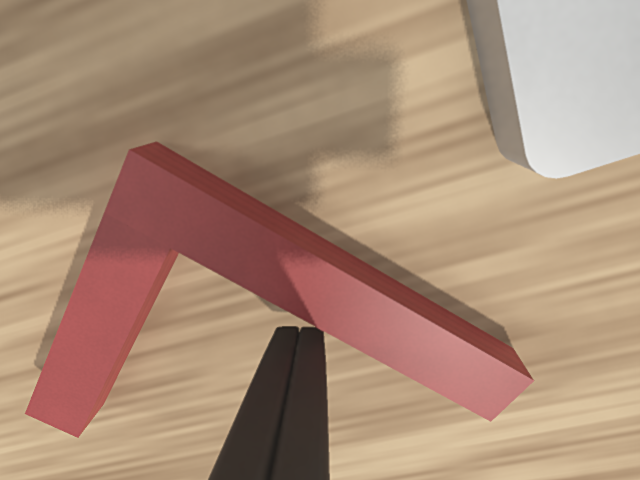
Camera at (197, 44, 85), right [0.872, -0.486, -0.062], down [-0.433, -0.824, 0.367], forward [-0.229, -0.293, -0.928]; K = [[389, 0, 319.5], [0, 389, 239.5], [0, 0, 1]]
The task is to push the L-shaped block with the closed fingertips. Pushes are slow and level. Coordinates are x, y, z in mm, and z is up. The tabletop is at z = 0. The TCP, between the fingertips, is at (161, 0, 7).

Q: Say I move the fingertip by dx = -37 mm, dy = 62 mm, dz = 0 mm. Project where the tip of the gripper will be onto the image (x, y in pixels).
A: (11, 184)

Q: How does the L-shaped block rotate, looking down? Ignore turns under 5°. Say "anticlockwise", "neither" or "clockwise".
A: neither

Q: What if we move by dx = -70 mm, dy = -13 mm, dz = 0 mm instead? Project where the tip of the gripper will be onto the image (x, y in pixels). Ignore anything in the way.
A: (116, 458)
